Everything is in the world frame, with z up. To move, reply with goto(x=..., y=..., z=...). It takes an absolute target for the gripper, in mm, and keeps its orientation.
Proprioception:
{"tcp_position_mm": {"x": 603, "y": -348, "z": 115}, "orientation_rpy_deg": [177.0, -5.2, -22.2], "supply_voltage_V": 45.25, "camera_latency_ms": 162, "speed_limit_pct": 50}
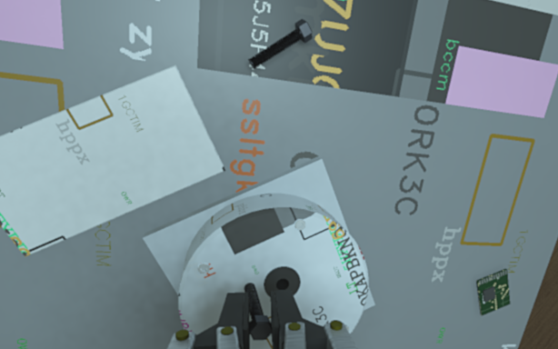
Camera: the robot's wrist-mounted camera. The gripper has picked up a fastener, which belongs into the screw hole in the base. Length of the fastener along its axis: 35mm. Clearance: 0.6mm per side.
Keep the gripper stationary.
goto(x=603, y=-348, z=115)
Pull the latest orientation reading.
[177.0, -5.2, -22.2]
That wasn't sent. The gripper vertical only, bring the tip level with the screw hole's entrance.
goto(x=603, y=-348, z=110)
